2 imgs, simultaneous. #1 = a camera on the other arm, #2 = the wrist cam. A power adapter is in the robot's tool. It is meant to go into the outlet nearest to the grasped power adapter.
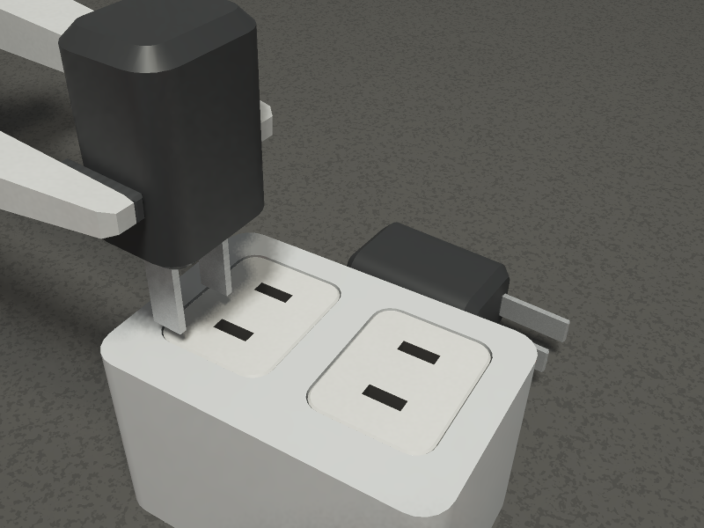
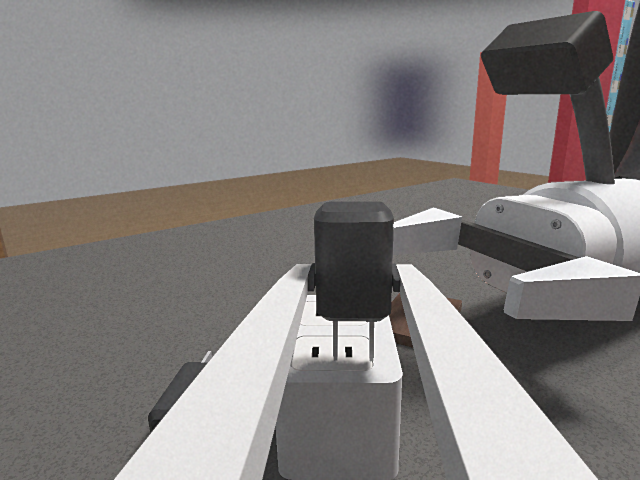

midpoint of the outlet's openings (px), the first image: x=254, y=310
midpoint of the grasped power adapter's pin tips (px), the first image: x=194, y=307
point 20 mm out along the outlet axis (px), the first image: x=247, y=224
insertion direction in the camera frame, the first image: [-0.02, 0.79, 0.61]
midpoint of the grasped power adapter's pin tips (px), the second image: x=353, y=356
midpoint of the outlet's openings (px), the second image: x=332, y=352
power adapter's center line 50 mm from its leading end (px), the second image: x=353, y=222
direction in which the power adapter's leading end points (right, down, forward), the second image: [0.02, 0.96, 0.29]
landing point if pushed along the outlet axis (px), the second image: x=353, y=363
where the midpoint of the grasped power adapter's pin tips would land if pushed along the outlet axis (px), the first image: x=195, y=319
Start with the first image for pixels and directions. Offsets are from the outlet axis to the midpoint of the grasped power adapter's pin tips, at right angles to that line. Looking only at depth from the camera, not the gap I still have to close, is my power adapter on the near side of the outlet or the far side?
It's on the near side.
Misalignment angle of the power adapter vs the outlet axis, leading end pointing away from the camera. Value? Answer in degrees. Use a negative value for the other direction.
1
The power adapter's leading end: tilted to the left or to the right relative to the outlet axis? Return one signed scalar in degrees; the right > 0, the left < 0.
-1
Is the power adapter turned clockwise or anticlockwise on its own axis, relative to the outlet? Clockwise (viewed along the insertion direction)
clockwise
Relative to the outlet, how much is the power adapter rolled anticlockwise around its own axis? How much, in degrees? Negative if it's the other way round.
-2
